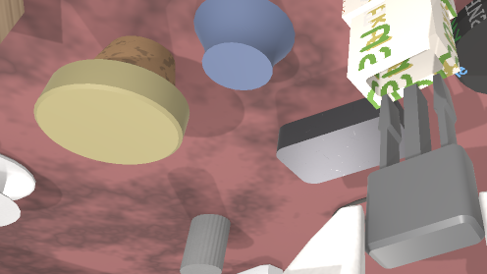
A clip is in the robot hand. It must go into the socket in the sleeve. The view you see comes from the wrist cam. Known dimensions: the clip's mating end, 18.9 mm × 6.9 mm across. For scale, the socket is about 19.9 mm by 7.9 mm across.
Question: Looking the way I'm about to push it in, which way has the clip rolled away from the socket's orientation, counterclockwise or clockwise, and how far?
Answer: Clockwise, 4°.
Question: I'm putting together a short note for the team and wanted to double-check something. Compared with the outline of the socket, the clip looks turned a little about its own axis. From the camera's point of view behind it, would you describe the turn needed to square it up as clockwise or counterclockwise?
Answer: Counterclockwise
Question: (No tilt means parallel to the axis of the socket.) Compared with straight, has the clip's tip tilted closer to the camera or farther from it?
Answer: Farther from the camera.
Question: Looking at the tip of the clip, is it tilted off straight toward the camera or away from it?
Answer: Away
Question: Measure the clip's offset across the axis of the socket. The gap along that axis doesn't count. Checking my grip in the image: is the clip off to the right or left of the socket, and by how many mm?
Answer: Right, 2.5 mm
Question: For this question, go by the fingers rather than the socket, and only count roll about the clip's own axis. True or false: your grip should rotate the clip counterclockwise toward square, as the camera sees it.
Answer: False
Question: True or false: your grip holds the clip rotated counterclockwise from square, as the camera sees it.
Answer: True
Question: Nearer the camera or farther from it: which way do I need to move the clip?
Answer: Nearer the camera.
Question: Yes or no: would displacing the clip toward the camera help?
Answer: Yes
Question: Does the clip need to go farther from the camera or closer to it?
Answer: Closer to the camera, by 5.7 mm.
